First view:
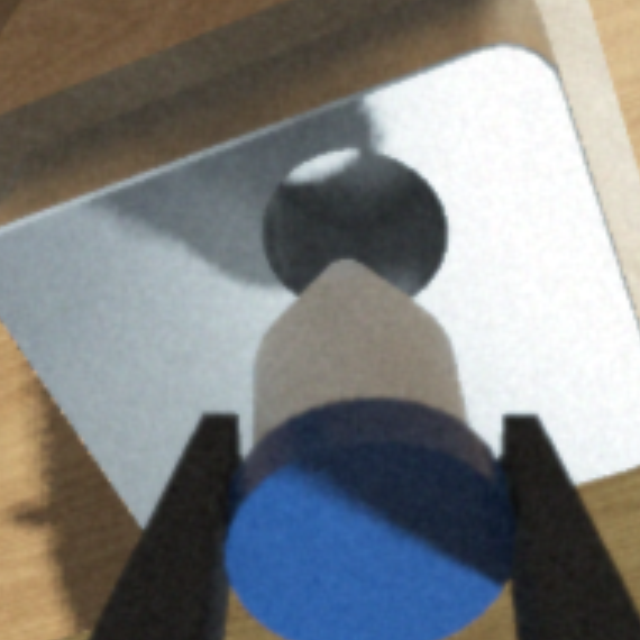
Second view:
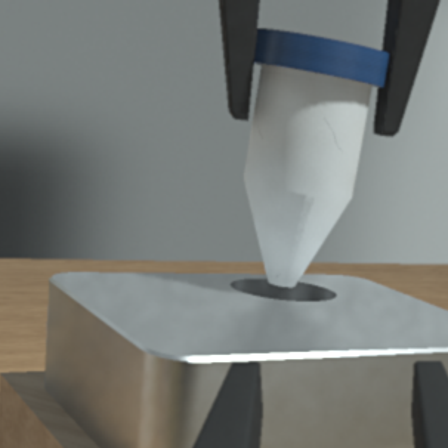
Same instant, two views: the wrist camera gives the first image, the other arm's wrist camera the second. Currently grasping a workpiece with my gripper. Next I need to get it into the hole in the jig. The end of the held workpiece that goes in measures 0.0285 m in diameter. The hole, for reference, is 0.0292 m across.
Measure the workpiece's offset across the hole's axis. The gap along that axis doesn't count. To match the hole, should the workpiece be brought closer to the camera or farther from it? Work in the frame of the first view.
Closer

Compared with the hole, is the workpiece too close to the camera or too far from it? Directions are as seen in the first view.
Too far

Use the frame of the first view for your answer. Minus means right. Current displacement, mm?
1.4 mm

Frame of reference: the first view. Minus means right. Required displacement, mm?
-1.4 mm

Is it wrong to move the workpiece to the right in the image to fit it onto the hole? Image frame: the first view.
No

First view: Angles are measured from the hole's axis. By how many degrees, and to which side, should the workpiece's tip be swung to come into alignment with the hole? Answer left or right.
4 degrees, right
